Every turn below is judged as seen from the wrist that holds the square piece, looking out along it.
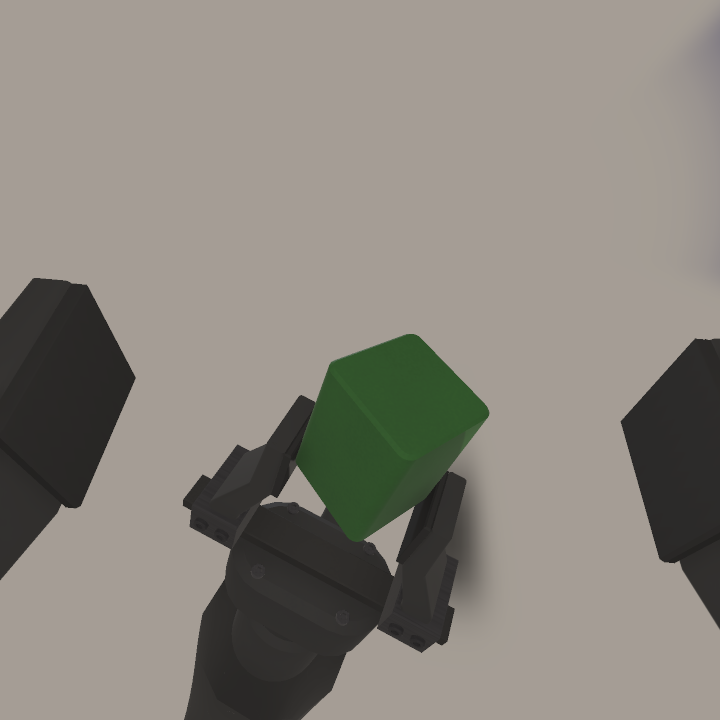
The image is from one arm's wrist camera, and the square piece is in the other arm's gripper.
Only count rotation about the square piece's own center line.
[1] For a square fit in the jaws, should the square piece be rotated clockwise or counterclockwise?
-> Clockwise
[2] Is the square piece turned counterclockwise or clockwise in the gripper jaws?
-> Counterclockwise
